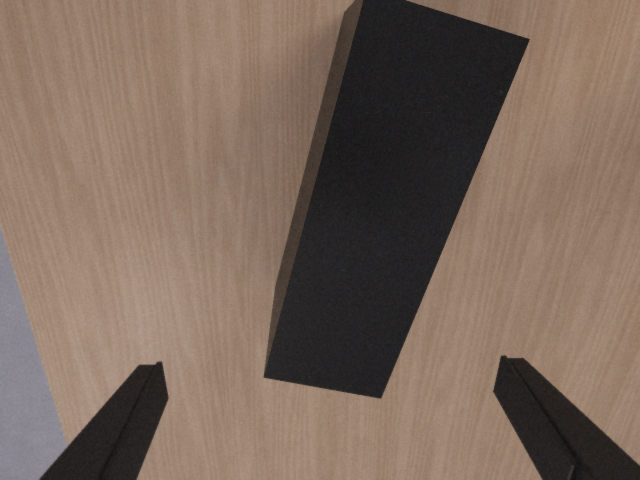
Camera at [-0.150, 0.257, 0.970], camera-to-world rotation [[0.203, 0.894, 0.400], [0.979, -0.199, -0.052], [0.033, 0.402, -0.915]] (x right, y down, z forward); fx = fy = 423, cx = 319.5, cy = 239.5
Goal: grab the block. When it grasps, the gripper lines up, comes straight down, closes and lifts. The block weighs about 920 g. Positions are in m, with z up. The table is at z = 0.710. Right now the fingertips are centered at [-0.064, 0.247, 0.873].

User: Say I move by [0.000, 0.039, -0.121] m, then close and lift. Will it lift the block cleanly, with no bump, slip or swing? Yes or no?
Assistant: No
